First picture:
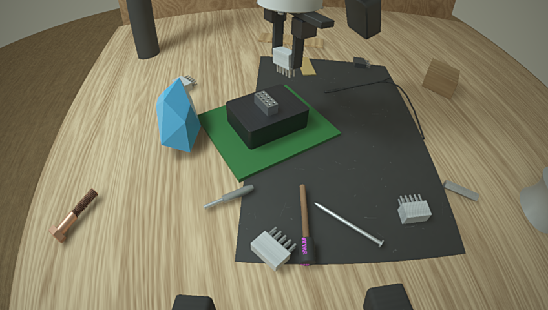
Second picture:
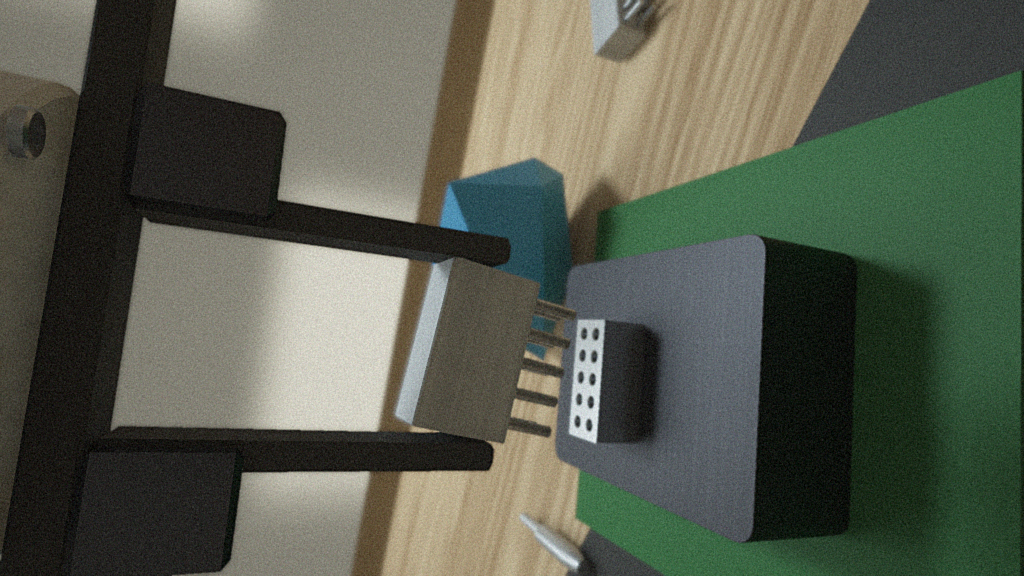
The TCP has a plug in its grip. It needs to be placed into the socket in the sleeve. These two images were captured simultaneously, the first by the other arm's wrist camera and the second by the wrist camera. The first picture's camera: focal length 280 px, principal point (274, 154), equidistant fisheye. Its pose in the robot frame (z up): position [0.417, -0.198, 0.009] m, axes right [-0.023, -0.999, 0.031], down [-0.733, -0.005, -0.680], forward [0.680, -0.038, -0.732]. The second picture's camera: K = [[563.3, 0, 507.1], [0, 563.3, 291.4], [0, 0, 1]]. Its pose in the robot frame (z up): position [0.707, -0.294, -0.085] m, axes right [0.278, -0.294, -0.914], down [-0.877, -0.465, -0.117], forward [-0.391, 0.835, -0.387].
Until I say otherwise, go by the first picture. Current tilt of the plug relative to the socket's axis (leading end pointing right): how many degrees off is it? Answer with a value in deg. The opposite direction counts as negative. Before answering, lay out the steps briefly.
Leading end at (285, 73)
20 mm back along its center line: (285, 54)
If it were straight, that would be at (286, 55)
The difference has a component of 1.6 px left
At about 1.05 px/mm, that's 1.6 / 1.05 = 1.5 mm
Its rear end leans asin(1.5 / 20) = 4° that way, so its leading end points right
=> 4
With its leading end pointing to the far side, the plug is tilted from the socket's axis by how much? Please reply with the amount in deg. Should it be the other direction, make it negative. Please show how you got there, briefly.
Leading end at (285, 73)
20 mm back along its center line: (285, 54)
If it were straight, that would be at (286, 55)
The difference has a component of 1.3 px to the far side
At about 0.46 px/mm, that's 1.3 / 0.46 = 2.8 mm
Its rear end leans asin(2.8 / 20) = 8° that way, so its leading end points to the near side
=> -8
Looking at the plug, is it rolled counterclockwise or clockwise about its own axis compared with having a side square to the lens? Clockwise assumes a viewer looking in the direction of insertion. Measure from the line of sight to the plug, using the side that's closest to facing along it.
Counterclockwise
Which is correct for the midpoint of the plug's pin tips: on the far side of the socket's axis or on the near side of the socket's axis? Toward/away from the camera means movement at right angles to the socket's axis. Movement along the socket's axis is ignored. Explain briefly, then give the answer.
The first picture: leading end at (285, 73), socket at (265, 98)
The second picture: leading end at (554, 371), socket at (586, 378)
Let g be the gap along the axis, d the offset away from the first picture's camera, and s the offset to the right in the first picture
s ≈ 18.4 mm
In the first picture it looks 25.4 mm out along the axis: 0.81 g + 0.58 d - 0.02 s = 25.4
In the second picture it looks 5.7 mm out along the axis: 0.85 g - 0.31 d - 0.42 s = 5.7
Solving: g = 21.2 mm, d = 14.8 mm
=> Far side
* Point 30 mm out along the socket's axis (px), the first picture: (266, 72)
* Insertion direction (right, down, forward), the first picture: [-0.03, 0.68, 0.73]
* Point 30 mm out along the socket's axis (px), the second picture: (462, 370)
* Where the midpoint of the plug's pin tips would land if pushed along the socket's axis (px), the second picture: (651, 378)
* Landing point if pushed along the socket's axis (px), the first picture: (284, 91)
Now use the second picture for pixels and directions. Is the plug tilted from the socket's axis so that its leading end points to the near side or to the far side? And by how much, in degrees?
Far side, 1°
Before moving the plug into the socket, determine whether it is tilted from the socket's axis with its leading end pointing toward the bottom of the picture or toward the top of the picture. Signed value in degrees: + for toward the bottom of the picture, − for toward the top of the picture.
9
